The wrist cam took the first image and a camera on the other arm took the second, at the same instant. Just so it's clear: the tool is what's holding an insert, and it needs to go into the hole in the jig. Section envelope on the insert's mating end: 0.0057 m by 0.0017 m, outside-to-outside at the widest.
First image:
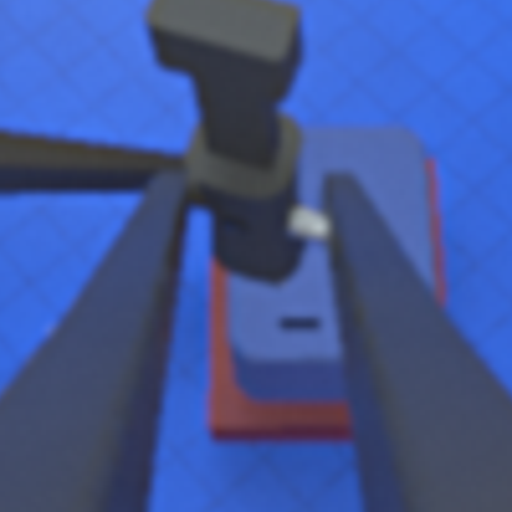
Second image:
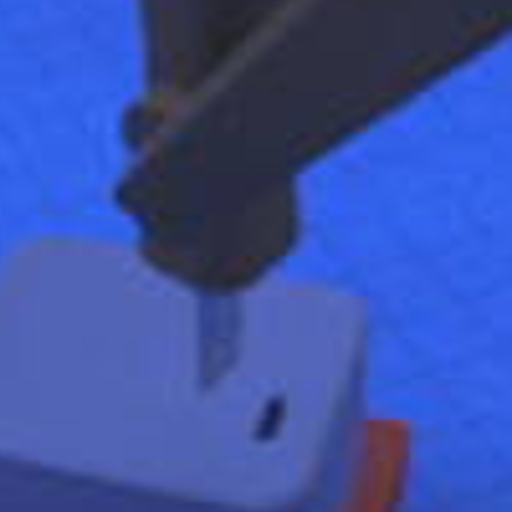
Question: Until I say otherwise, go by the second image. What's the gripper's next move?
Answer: Tilt the insert's top 2.5° to the far side, pivoting on its tip. Twist it 20.0° counterclockwise, as seen from its top. Move the insert 5.1 mm right and 3.8 mm to the far side. Then slide it straight in.
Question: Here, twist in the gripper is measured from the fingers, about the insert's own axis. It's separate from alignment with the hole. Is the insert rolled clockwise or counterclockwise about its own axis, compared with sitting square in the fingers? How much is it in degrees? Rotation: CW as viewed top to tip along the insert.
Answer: Unclear from this view: probably between 29.0° clockwise and 1.0° counterclockwise. I'd look again from closer, or from another side.
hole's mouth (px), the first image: (300, 323)
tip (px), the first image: (266, 279)
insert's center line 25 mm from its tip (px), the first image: (256, 218)
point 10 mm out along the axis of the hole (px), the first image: (300, 302)
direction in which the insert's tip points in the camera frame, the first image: [0.06, 0.45, 0.89]
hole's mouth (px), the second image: (271, 418)
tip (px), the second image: (218, 374)
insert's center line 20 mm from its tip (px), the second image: (219, 208)
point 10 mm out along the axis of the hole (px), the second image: (272, 343)
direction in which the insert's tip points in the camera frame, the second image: [-0.01, 0.65, 0.76]
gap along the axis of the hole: 9.5 mm
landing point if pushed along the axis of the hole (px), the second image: (218, 445)
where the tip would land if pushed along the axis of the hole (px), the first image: (267, 300)
